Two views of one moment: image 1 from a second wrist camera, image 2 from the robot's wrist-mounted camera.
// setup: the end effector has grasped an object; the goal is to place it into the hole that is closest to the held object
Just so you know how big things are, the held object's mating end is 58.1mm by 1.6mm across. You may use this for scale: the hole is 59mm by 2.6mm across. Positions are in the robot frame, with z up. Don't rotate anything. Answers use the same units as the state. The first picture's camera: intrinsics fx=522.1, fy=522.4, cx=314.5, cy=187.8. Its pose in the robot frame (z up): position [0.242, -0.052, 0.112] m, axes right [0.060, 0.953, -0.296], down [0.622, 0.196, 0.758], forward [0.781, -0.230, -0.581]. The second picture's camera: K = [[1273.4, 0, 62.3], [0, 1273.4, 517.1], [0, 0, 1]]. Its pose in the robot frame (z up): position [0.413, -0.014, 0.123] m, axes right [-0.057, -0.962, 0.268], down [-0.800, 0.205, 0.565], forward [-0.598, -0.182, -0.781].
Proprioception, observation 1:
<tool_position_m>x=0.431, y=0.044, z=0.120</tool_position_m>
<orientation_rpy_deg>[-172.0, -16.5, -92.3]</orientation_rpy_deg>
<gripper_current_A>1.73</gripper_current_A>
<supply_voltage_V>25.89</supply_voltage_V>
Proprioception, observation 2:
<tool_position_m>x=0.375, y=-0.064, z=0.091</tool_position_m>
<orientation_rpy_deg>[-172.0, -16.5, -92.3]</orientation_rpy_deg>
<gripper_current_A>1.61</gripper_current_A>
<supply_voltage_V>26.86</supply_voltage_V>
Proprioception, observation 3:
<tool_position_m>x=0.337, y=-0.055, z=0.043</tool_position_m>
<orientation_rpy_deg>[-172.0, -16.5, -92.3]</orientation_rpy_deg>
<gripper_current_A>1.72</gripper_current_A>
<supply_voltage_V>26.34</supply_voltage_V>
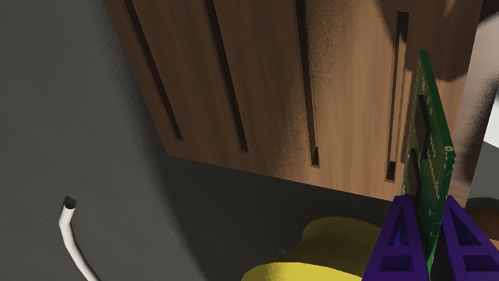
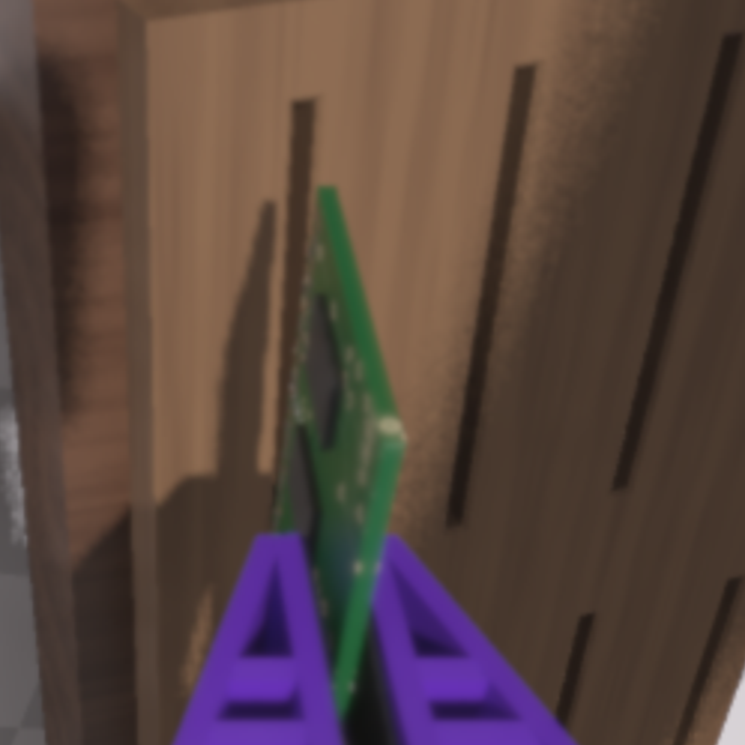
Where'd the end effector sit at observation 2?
x=0.375, y=-0.064, z=0.091
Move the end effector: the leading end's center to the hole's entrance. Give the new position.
x=0.337, y=-0.061, z=0.029
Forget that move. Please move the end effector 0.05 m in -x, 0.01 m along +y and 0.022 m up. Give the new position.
x=0.287, y=-0.045, z=0.065
